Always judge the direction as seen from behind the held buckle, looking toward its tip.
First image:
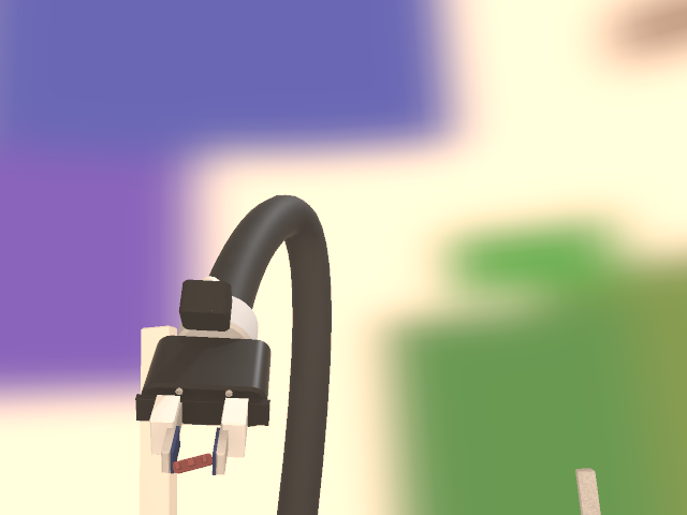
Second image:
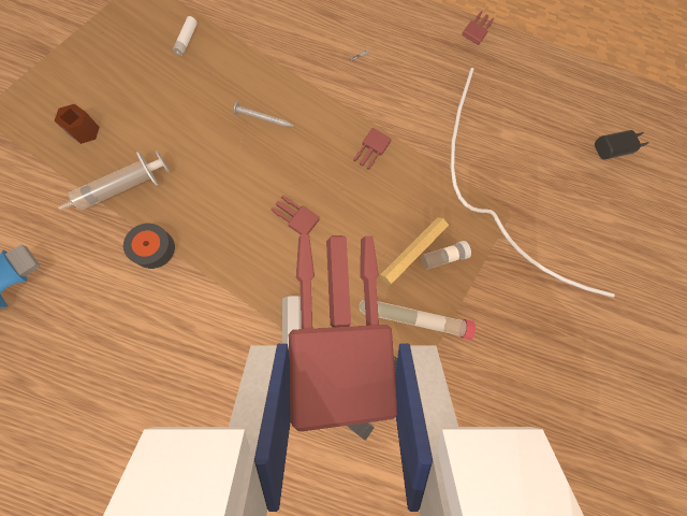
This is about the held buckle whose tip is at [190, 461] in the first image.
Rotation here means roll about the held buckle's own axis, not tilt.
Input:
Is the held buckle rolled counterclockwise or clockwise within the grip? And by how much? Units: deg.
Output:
16 degrees clockwise
